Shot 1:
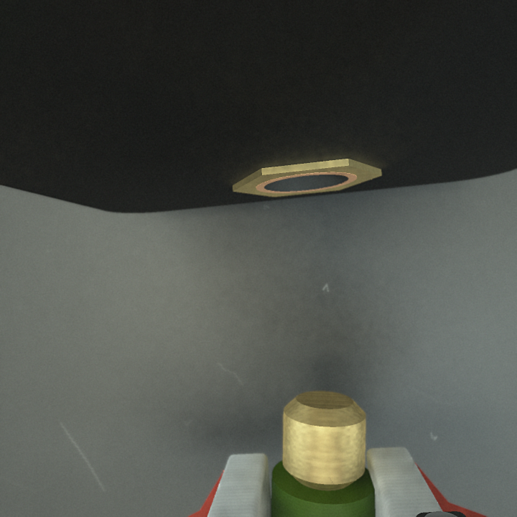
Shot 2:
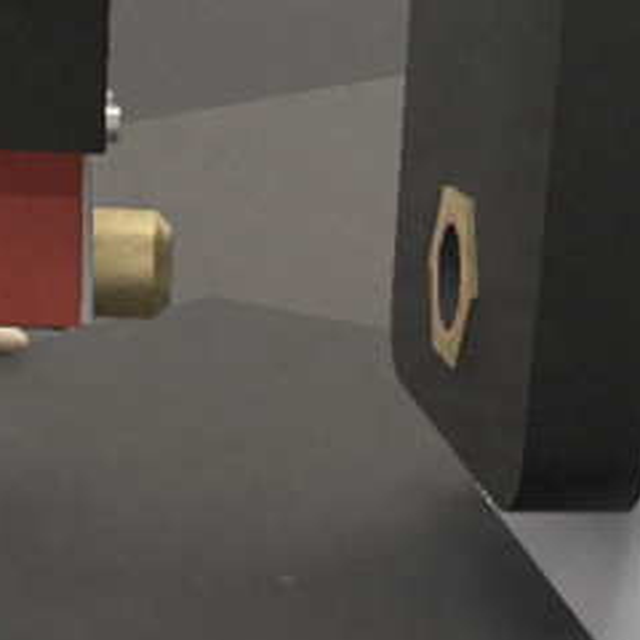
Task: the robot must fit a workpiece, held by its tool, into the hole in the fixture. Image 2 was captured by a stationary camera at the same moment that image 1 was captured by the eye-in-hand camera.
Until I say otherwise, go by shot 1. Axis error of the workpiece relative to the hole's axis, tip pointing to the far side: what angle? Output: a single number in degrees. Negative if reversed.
0
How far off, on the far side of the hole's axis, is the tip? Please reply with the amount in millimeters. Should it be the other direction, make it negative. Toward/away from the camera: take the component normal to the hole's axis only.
0
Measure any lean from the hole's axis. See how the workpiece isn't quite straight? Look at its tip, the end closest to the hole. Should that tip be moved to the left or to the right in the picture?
Left
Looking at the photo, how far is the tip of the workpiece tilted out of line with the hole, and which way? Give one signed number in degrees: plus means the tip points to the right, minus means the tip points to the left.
6°
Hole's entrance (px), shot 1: (305, 183)
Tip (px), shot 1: (324, 399)
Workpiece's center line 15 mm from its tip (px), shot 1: (322, 481)
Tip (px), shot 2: (171, 266)
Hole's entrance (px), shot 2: (449, 277)
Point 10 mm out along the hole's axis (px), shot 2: (380, 274)
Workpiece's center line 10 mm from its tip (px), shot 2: (97, 263)
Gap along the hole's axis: 39 mm
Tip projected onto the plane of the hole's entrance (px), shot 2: (449, 275)
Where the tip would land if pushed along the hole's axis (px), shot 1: (305, 183)
